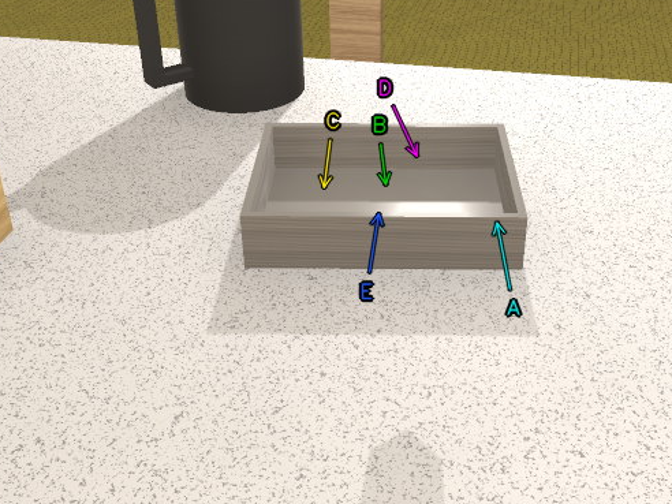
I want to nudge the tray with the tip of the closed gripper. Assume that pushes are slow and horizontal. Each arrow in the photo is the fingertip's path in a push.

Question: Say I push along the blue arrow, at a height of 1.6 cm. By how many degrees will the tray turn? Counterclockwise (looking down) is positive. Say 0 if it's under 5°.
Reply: 0
